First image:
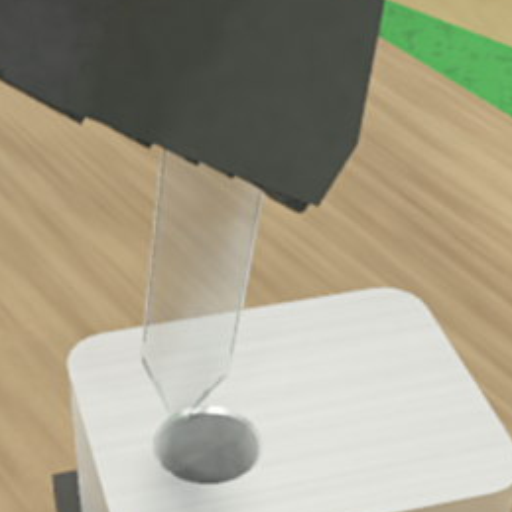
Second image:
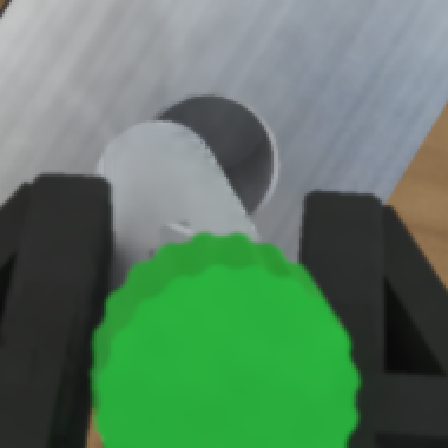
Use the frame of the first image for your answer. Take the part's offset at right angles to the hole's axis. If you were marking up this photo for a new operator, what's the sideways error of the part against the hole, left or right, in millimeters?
Left, 3.7 mm
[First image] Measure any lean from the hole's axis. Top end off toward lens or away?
toward
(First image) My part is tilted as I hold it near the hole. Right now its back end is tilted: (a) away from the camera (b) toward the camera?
b
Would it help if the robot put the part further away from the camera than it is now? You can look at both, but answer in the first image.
No
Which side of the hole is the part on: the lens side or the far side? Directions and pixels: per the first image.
the far side
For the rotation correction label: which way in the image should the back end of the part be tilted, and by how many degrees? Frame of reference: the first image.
Left, 6°
